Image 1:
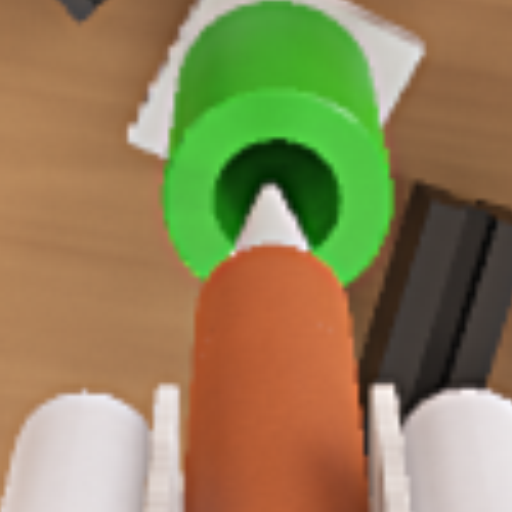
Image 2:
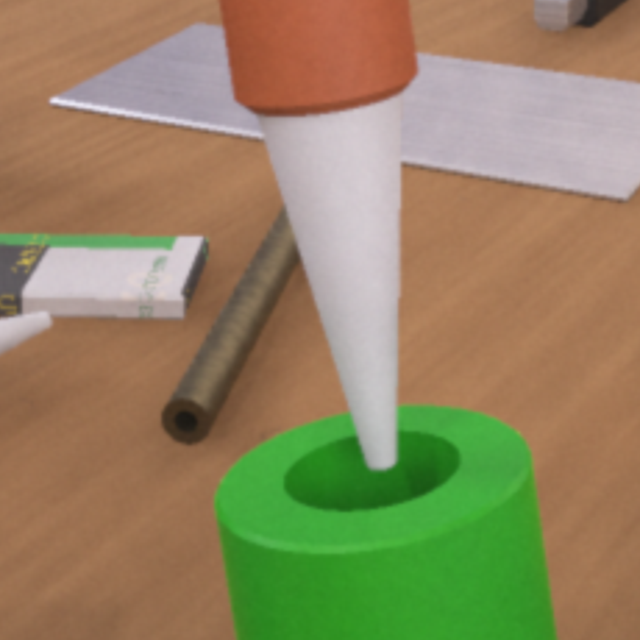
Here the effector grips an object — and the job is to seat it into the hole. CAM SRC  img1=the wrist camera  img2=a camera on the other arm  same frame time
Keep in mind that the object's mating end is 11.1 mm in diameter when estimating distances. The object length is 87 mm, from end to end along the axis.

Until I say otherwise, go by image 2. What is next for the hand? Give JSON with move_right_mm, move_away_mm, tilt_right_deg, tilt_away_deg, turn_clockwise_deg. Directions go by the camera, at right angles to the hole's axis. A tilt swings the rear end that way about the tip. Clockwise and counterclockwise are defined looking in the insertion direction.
{"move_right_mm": -0.8, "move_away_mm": -0.4, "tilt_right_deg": 0, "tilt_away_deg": 0, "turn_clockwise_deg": 0}
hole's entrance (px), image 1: [277, 200]
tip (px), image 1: [270, 196]
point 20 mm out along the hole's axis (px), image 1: [278, 278]
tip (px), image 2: [381, 462]
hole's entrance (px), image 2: [372, 468]
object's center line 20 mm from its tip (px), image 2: [344, 211]
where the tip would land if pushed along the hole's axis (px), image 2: [381, 464]
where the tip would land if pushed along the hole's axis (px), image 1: [270, 195]
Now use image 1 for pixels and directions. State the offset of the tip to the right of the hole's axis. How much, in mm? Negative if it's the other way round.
-0.7
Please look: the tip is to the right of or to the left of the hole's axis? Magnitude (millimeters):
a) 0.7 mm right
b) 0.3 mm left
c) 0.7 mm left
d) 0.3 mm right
c
